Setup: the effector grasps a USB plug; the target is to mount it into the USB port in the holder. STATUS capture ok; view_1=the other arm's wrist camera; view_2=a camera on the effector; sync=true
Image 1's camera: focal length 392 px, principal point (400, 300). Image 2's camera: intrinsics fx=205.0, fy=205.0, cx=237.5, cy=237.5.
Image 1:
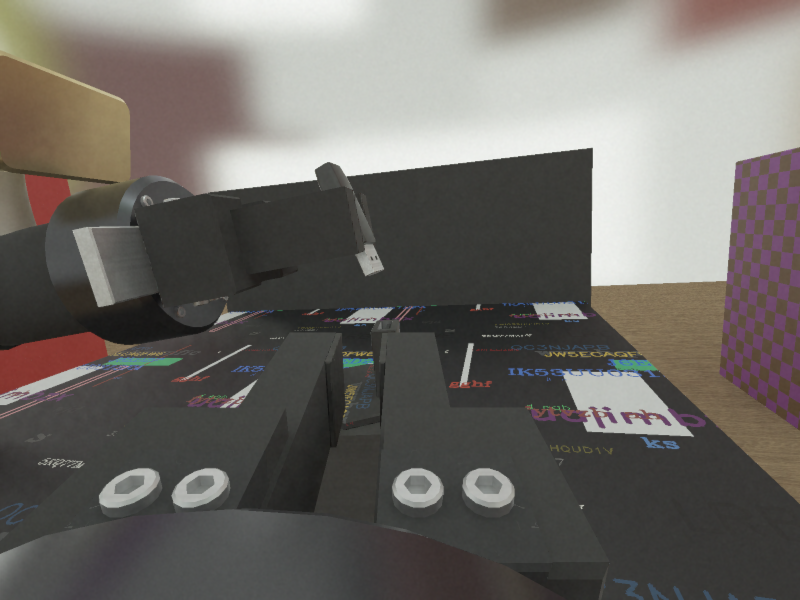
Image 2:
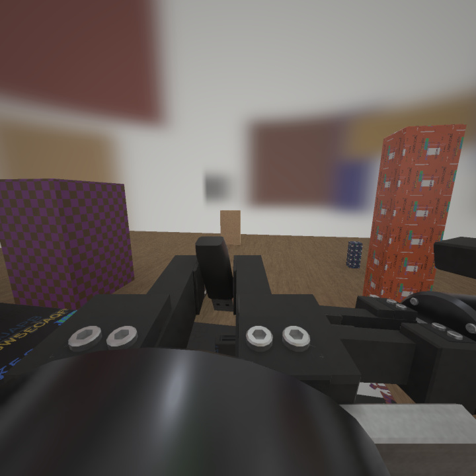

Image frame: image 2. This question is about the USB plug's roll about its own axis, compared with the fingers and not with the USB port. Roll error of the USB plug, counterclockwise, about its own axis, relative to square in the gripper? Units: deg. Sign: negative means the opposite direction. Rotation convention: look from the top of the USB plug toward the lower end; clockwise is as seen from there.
-10.4

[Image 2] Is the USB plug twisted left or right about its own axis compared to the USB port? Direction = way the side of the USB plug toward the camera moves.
left

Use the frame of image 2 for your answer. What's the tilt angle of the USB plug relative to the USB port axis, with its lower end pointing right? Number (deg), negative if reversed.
8.0

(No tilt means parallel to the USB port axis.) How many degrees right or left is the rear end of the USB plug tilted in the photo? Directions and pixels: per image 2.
8.0° left.

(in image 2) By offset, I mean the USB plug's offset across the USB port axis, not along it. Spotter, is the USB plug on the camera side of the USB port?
Yes

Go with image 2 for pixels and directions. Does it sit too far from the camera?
No.

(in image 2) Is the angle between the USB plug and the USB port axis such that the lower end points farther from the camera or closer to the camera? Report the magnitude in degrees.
farther, 20.4°

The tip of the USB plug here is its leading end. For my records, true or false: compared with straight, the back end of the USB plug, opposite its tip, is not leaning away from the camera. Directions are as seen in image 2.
True
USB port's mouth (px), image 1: (385, 324)
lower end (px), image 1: (375, 273)
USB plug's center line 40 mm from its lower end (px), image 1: (334, 183)
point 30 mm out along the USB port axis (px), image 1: (378, 252)
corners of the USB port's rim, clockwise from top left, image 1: (381, 321), (392, 320), (389, 328), (377, 329)
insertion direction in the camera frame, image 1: [0.08, 0.98, 0.19]
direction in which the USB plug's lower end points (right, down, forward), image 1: [0.41, 0.91, 0.03]
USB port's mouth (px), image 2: (230, 337)
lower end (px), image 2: (225, 308)
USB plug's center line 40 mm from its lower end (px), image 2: (212, 252)
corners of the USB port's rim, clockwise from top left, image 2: (219, 335), (240, 335), (240, 340), (219, 340)
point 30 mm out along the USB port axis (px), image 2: (229, 292)
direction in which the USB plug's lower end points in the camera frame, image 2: [0.12, 0.84, 0.53]
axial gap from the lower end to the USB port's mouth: 0.0215 m
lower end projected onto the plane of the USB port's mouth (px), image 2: (225, 340)
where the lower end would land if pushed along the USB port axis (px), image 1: (379, 323)
